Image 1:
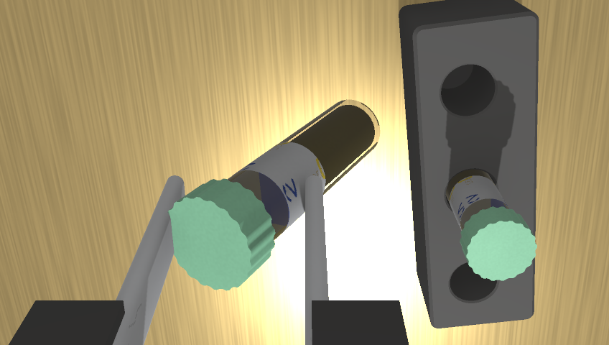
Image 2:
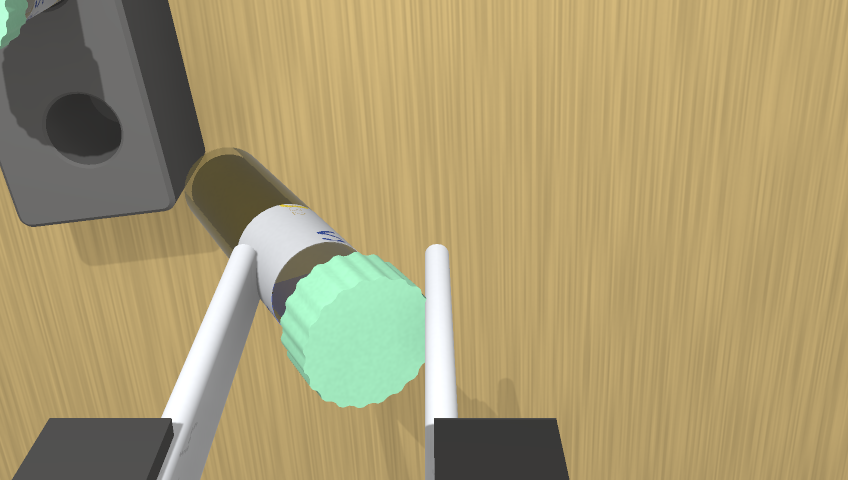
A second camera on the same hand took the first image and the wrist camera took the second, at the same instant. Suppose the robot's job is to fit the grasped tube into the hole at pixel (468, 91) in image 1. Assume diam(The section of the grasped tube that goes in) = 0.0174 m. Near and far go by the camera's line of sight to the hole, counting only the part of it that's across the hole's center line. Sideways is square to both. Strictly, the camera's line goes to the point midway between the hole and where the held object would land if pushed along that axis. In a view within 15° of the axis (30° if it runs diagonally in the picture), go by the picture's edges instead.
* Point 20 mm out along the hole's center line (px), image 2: (53, 160)
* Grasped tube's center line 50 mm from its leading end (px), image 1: (265, 198)
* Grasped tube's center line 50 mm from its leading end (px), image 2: (312, 280)
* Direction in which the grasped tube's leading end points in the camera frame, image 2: [-0.47, -0.37, 0.80]
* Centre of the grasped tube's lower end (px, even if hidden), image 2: (224, 185)
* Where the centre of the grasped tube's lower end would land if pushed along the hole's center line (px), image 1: (347, 91)
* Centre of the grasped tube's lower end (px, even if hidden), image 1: (353, 126)
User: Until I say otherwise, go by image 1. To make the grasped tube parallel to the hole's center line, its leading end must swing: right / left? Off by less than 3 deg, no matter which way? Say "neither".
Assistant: Left
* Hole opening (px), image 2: (82, 130)
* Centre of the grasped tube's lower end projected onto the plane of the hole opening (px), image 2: (251, 130)
